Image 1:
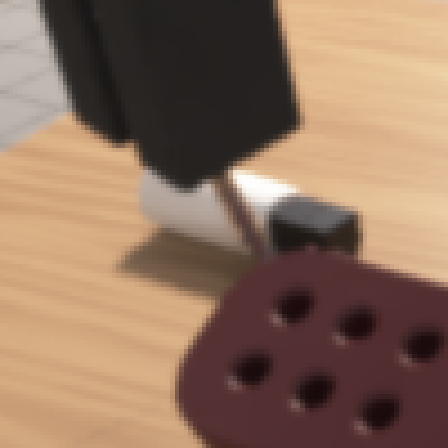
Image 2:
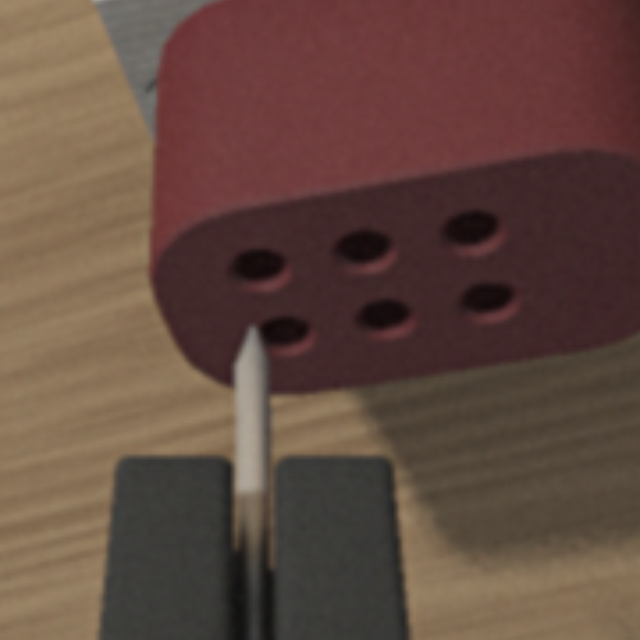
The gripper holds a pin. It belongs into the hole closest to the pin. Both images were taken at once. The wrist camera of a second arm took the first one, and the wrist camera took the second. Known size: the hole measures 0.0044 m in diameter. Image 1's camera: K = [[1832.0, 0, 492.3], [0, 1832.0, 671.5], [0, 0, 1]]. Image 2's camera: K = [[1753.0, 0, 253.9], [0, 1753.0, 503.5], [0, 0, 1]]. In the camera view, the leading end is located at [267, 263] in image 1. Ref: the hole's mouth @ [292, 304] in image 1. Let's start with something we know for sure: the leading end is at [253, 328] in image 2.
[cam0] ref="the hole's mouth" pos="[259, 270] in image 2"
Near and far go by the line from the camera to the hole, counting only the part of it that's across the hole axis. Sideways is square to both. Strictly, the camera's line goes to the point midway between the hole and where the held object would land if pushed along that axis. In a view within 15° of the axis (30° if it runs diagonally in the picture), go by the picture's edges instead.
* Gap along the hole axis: 6.7 mm
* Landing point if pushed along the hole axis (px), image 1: [292, 300]
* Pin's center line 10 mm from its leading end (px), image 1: [232, 198]
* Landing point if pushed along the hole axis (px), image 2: [253, 267]
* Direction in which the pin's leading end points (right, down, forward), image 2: [0.00, -0.79, 0.61]

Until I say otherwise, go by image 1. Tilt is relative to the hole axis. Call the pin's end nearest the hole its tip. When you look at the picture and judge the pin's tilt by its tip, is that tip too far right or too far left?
The tip is too far left.

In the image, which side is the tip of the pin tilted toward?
Left
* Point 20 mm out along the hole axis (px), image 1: [213, 185]
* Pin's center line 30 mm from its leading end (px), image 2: [254, 631]
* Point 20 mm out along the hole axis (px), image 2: [259, 462]

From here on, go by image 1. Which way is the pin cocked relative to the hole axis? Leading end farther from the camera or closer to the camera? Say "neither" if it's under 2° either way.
neither

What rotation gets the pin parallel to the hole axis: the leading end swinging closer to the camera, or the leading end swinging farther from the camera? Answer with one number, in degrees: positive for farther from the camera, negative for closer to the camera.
1

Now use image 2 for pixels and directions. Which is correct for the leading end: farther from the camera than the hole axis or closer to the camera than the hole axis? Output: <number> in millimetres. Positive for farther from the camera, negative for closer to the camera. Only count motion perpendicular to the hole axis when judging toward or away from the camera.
-0.4

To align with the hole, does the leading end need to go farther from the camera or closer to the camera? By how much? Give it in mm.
Farther, 0.4 mm
